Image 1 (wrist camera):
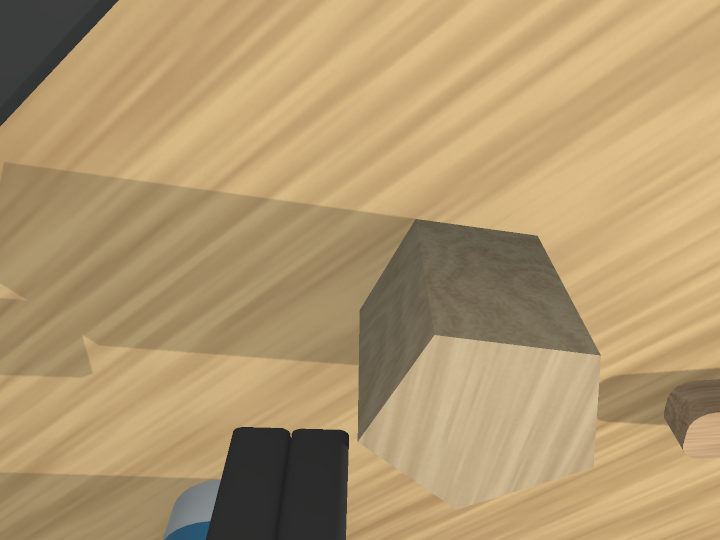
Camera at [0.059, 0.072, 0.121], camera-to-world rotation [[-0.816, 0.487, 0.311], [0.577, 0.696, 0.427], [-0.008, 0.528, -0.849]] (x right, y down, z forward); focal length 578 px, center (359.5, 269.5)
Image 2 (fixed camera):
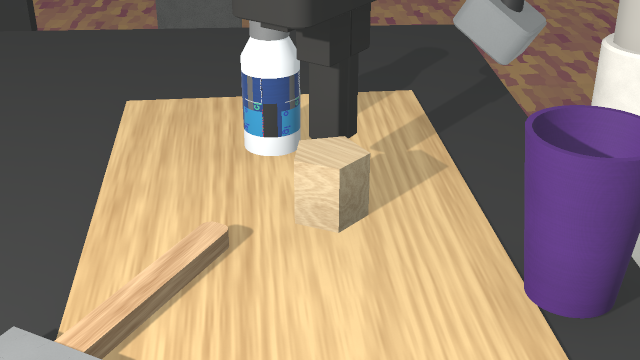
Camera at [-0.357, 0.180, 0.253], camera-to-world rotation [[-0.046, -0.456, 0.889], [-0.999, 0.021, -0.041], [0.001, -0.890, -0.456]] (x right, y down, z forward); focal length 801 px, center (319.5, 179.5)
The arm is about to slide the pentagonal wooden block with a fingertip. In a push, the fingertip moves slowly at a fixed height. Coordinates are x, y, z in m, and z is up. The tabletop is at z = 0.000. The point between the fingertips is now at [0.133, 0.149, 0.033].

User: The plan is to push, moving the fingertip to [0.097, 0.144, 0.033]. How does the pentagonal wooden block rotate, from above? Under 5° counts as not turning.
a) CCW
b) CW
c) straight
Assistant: b

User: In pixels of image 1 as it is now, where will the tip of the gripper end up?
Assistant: [415, 381]
